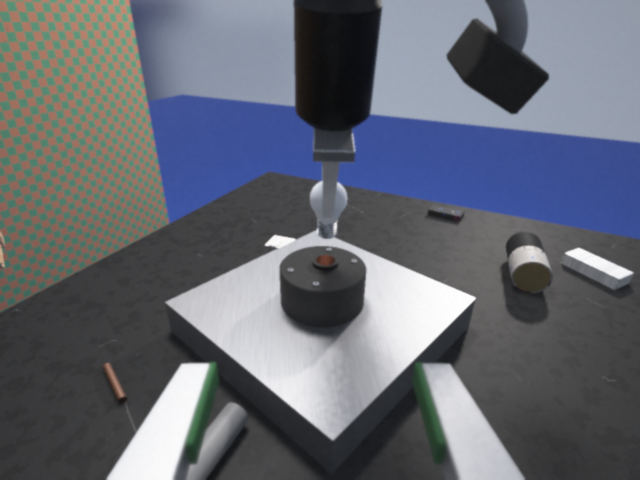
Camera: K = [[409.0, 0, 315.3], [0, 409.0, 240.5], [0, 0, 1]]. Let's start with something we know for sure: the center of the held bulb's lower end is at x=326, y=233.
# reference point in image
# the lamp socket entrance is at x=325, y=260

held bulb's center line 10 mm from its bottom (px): x=327, y=222
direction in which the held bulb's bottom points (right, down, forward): [-0.02, 0.75, 0.66]
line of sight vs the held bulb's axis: 49.7°
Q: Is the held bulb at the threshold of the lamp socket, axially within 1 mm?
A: no
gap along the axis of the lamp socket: 23.9 mm
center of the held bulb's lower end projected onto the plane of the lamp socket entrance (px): x=326, y=262
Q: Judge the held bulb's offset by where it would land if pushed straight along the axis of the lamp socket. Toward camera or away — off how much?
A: 3.1 mm toward the camera.
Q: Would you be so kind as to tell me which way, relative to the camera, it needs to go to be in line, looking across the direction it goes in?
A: Away from the camera
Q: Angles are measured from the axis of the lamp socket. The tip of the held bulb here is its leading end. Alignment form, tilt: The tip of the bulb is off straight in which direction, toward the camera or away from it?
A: The tip is off straight by 13.1° away from the camera.
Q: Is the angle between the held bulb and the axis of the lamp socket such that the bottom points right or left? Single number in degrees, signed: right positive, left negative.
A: -1.1
